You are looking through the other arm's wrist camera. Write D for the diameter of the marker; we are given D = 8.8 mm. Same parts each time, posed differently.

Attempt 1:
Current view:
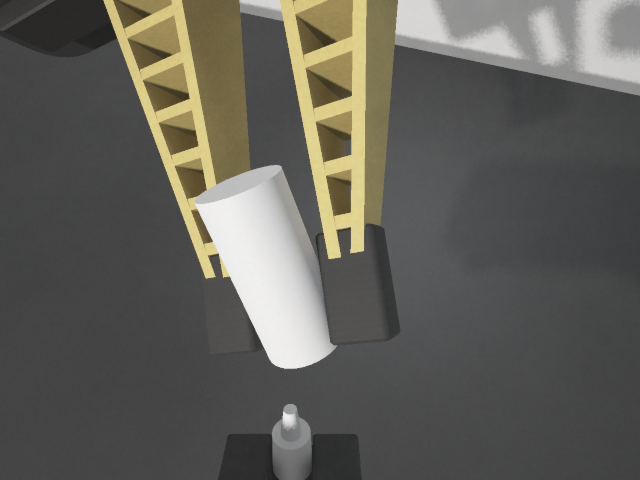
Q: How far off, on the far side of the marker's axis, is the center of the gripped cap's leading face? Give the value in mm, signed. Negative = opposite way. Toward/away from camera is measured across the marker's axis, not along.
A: -1.6
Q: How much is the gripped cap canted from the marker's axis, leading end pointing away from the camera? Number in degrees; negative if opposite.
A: -8
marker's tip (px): (290, 409)
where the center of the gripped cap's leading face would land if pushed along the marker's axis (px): (307, 414)
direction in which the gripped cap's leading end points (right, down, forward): [0.33, 0.87, 0.36]

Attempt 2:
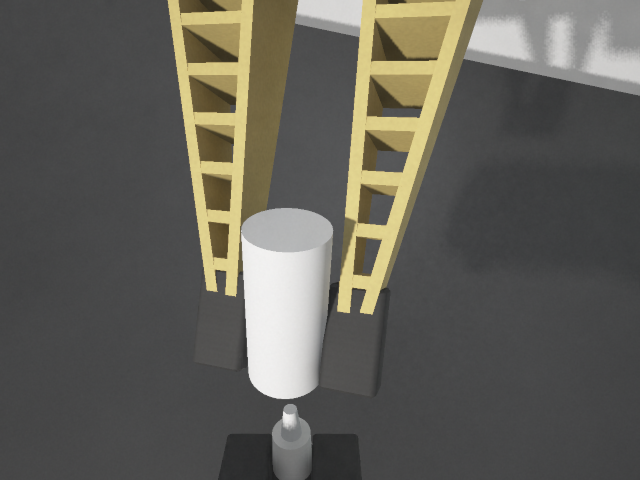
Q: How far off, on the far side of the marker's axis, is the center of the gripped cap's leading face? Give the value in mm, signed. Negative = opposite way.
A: 0.1
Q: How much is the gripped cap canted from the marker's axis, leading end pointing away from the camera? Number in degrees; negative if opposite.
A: 1
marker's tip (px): (290, 409)
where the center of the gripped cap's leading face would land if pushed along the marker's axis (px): (288, 408)
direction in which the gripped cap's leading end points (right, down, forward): [-0.04, 0.86, 0.50]

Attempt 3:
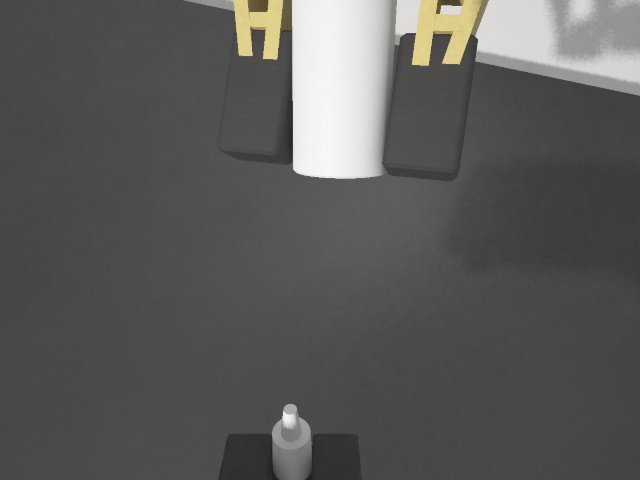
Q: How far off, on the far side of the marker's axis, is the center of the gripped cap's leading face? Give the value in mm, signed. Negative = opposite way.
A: 2.1
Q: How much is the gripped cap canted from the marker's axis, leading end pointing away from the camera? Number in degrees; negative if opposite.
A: -12
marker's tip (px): (290, 409)
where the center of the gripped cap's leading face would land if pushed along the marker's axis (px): (334, 399)
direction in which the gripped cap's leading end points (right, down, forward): [-0.01, 0.96, 0.29]

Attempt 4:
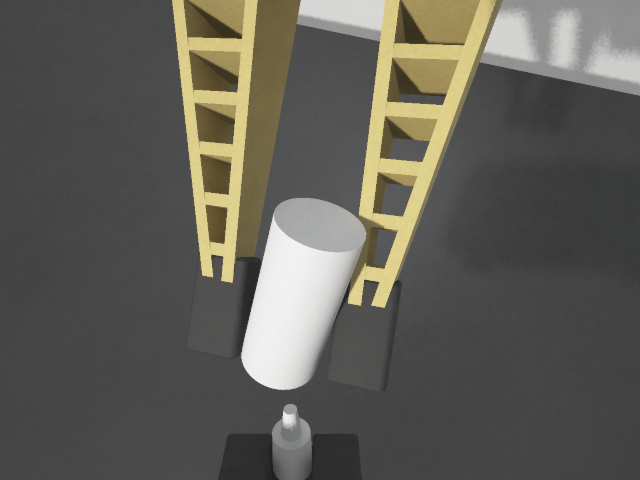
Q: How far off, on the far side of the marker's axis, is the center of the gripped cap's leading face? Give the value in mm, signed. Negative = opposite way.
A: 0.2
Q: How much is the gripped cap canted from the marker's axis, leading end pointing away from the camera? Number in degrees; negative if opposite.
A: 6
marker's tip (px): (290, 409)
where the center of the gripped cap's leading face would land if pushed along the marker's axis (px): (282, 409)
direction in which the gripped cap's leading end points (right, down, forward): [-0.25, 0.80, 0.54]

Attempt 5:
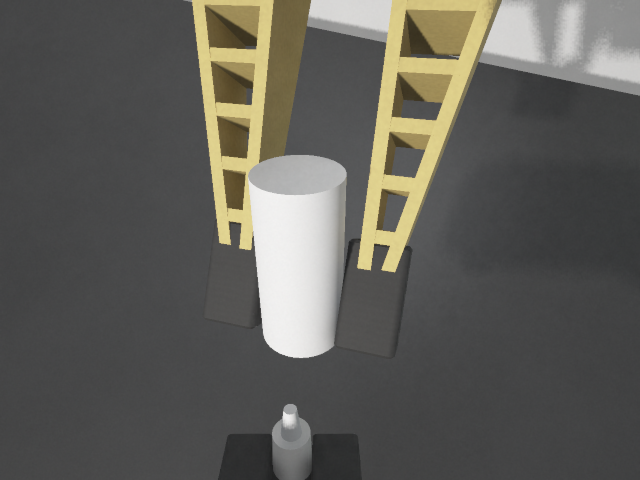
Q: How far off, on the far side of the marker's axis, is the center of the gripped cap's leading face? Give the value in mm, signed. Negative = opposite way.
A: 0.8
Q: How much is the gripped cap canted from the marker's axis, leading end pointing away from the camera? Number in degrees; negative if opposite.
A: 3
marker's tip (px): (290, 409)
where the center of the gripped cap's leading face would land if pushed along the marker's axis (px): (304, 405)
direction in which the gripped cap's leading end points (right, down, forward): [0.00, 0.84, 0.54]

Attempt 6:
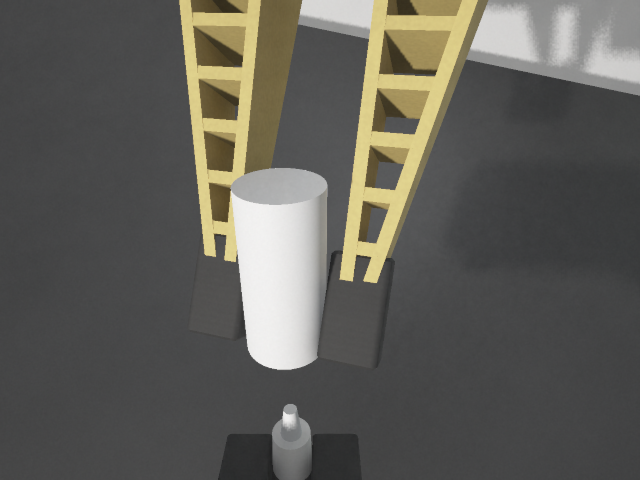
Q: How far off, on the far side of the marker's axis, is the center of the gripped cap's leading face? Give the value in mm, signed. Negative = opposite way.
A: 0.0
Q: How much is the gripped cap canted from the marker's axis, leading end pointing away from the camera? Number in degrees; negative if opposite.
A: 0
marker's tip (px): (290, 409)
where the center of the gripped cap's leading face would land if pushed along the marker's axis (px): (290, 409)
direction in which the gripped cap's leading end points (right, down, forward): [0.00, 0.87, 0.49]

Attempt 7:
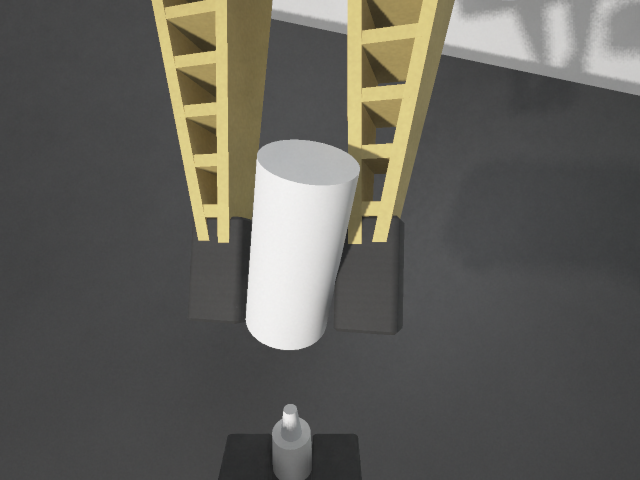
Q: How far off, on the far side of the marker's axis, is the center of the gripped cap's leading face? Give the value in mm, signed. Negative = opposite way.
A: -0.1
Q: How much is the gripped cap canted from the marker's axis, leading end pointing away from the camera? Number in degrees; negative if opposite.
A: 6
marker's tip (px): (290, 409)
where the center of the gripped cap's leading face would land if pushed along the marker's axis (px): (290, 409)
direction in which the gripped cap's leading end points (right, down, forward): [-0.14, 0.81, 0.56]

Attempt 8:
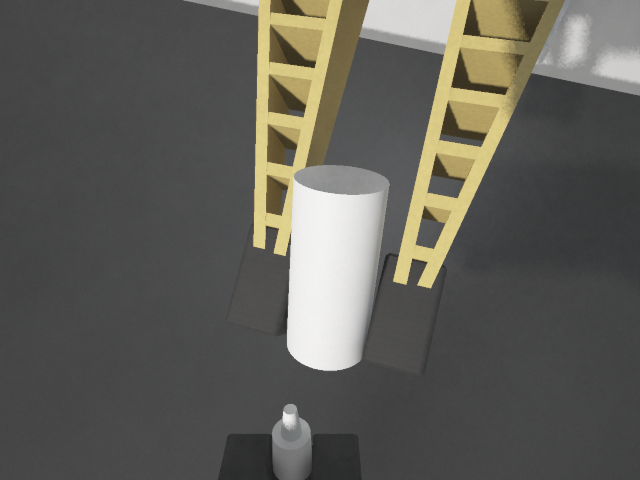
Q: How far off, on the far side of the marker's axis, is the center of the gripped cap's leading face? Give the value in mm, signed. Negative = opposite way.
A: -1.8
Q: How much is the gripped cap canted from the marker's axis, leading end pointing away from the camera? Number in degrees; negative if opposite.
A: -4
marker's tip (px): (290, 409)
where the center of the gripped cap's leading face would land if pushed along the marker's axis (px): (325, 415)
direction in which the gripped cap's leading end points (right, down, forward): [-0.07, 0.90, 0.43]
